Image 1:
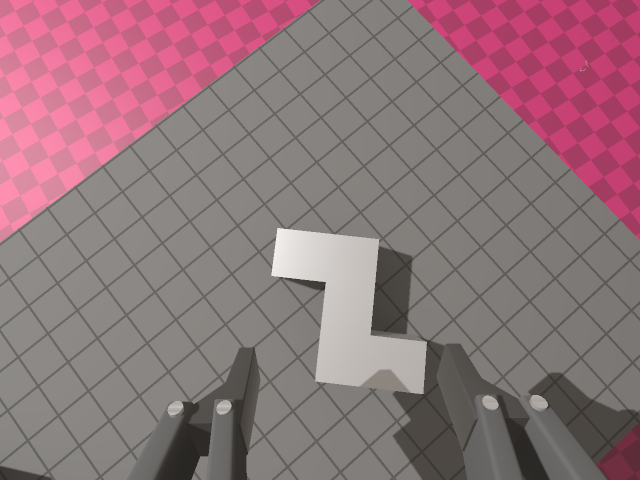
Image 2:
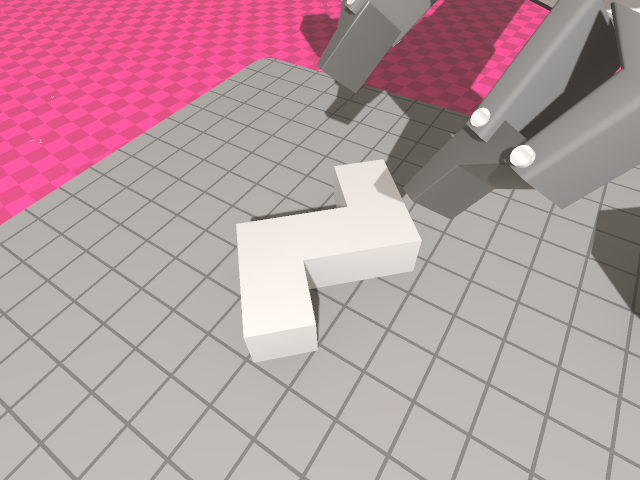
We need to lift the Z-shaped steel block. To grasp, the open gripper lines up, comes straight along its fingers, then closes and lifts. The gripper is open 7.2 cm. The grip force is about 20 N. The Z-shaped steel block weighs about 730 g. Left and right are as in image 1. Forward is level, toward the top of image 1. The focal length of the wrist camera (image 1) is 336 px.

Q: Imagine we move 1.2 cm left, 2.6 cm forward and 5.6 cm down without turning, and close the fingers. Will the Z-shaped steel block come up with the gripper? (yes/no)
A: yes
